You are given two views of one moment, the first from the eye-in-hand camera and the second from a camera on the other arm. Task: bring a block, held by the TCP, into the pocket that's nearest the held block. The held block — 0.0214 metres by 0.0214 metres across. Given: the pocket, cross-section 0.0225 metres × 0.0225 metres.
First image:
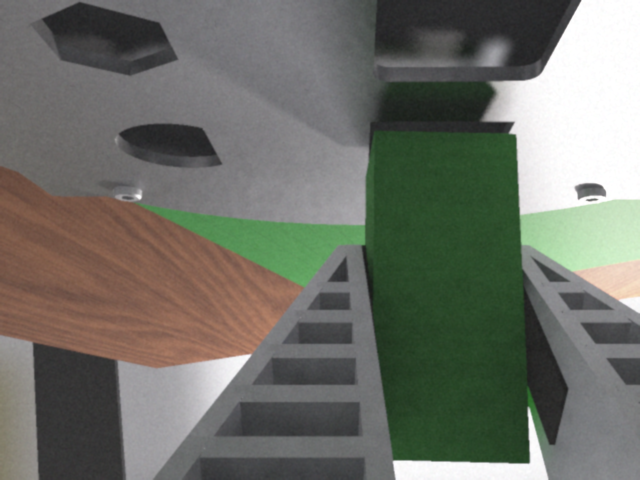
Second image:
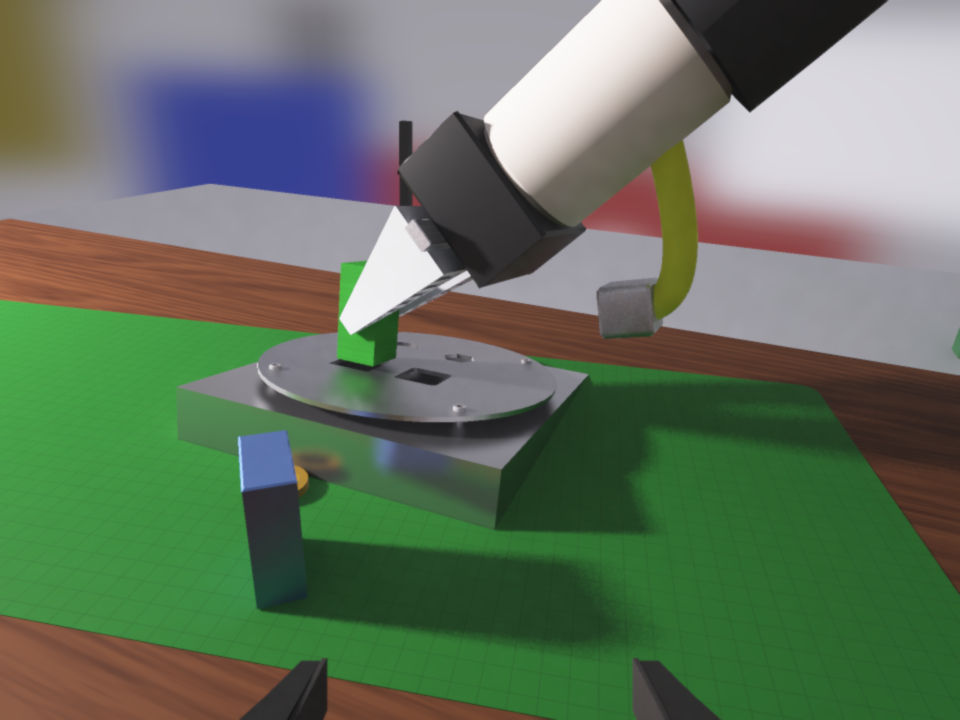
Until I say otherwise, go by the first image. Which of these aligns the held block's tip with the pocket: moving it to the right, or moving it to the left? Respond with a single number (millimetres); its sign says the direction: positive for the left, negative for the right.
-0.1

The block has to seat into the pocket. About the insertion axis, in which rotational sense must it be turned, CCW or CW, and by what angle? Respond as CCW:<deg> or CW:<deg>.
CCW:2.8

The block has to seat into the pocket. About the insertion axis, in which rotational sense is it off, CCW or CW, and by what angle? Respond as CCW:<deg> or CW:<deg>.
CW:2.8

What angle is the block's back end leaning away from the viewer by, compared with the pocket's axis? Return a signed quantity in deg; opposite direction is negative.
0.1

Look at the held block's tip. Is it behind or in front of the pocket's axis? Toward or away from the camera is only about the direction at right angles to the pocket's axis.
in front

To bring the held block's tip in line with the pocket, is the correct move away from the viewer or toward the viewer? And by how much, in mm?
3.8 mm away
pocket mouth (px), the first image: (434, 147)
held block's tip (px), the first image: (434, 156)
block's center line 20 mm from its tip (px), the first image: (435, 275)
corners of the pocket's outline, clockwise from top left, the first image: (370, 121), (515, 121), (489, 169), (367, 169)
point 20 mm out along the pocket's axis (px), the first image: (437, 261)
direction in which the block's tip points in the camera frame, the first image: [0.02, -0.97, 0.23]
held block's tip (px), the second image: (366, 358)
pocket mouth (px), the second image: (359, 362)
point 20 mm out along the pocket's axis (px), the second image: (361, 324)
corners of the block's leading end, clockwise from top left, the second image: (336, 358), (361, 350), (396, 358), (373, 366)
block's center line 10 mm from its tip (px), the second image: (368, 339)
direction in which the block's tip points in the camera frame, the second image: [-0.10, 0.96, 0.25]
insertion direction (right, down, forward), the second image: [-0.10, 0.96, 0.26]
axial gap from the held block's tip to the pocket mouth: 2.9 mm
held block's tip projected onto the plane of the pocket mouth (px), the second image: (366, 363)
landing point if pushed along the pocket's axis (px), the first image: (434, 139)
